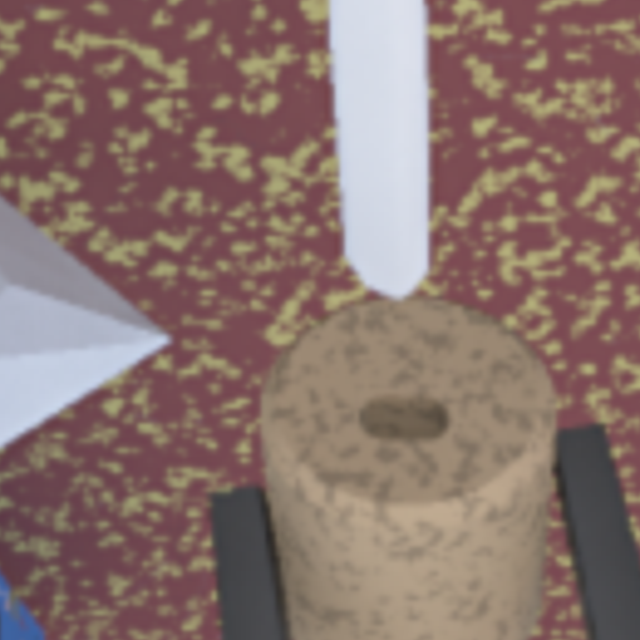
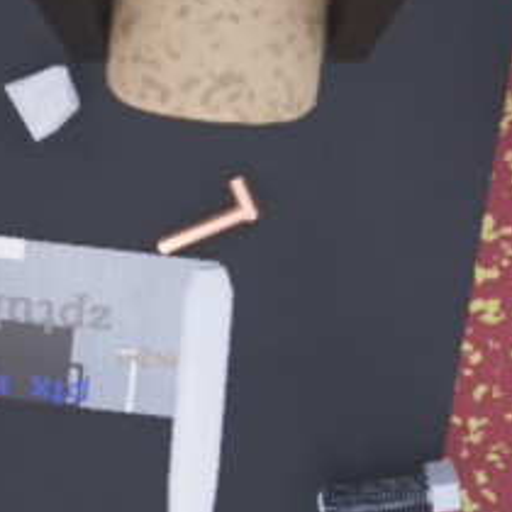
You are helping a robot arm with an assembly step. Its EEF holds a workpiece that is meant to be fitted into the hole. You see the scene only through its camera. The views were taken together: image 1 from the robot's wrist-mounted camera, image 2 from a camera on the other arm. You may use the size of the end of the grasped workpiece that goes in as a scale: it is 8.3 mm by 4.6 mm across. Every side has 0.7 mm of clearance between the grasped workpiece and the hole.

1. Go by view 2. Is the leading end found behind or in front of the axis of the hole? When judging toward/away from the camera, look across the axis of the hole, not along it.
in front

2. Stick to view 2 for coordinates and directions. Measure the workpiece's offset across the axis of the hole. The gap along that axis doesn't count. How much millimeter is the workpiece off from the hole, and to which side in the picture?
1.7 mm to the right

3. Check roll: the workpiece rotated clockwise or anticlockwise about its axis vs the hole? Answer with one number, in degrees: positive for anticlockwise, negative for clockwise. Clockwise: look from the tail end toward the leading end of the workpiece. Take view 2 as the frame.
-22

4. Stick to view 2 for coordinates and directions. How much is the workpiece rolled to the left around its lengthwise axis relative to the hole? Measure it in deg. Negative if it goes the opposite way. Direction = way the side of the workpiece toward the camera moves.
-22

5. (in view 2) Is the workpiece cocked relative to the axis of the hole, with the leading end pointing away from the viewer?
yes

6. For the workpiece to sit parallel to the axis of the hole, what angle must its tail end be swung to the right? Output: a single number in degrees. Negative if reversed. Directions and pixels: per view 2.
-1
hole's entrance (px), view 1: (404, 417)
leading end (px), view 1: (388, 282)
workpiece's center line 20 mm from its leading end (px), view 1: (382, 144)
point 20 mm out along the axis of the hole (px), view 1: (402, 293)
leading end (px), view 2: (210, 267)
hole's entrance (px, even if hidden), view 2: (215, 106)
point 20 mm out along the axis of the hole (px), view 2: (202, 232)
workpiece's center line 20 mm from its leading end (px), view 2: (200, 388)
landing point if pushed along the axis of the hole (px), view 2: (226, 110)
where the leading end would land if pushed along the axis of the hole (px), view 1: (392, 438)
